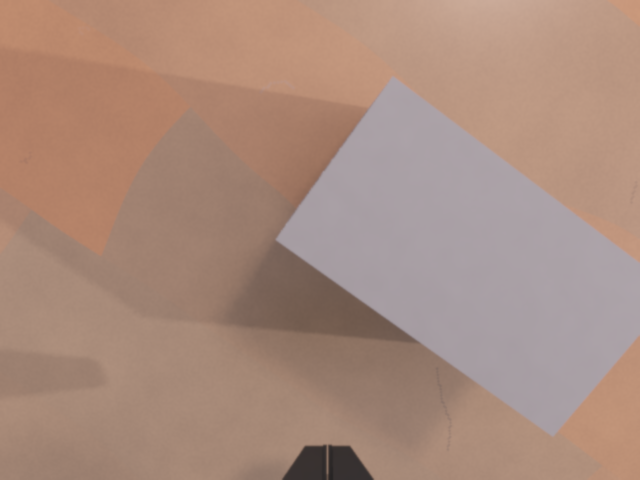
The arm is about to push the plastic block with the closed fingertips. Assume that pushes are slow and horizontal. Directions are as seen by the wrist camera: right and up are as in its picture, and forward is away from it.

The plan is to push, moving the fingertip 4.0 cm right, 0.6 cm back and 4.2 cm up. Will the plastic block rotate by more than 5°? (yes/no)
yes
